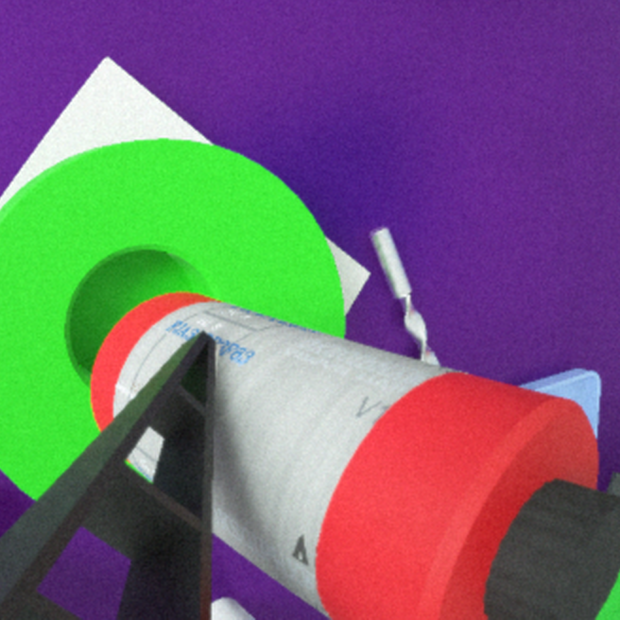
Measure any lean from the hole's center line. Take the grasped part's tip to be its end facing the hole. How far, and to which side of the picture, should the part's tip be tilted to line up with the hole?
10° to the right
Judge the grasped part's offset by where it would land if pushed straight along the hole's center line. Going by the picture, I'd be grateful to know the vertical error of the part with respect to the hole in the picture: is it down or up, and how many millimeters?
Down, 5 mm
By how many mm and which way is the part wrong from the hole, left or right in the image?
5 mm left
